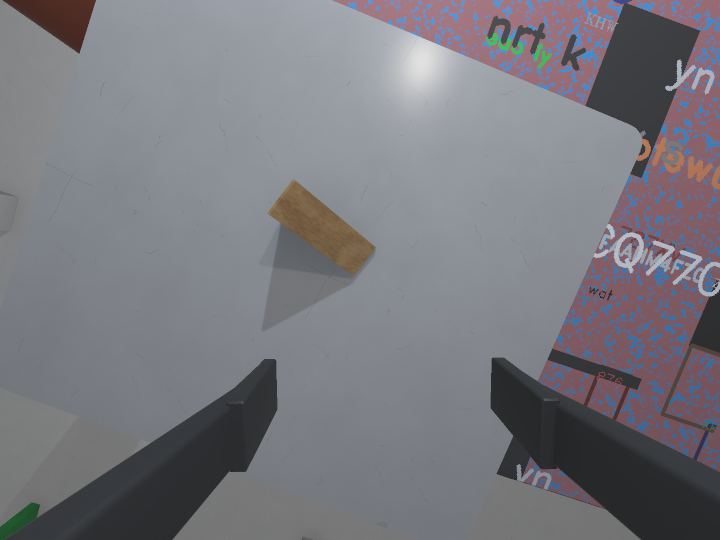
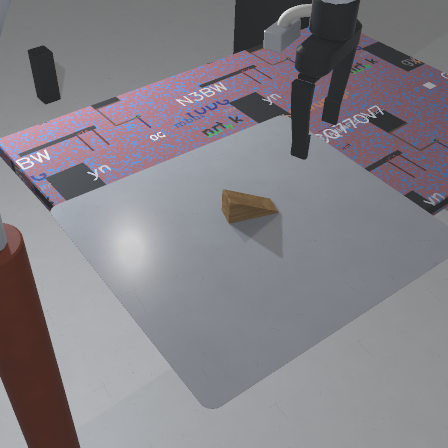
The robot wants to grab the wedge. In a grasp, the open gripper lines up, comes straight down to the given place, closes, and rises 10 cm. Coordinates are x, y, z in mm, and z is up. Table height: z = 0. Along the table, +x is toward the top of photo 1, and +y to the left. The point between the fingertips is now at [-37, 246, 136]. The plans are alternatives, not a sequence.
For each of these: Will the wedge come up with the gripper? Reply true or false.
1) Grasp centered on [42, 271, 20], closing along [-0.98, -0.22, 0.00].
false
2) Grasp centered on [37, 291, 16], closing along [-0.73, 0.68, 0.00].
true
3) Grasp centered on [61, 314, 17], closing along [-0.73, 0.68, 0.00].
true
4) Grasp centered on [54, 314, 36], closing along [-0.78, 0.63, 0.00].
true
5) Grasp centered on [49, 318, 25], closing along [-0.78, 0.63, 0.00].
true
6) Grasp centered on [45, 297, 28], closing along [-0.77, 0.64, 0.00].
true
